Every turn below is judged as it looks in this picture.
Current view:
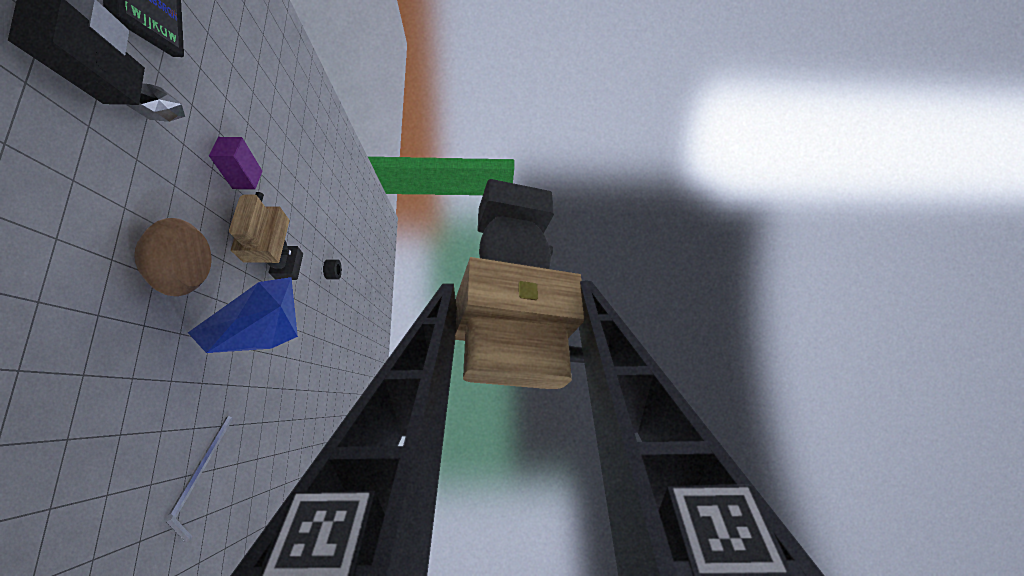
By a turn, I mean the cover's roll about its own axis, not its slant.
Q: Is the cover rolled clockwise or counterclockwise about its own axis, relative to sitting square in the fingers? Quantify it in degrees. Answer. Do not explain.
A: Clockwise, 17 deg
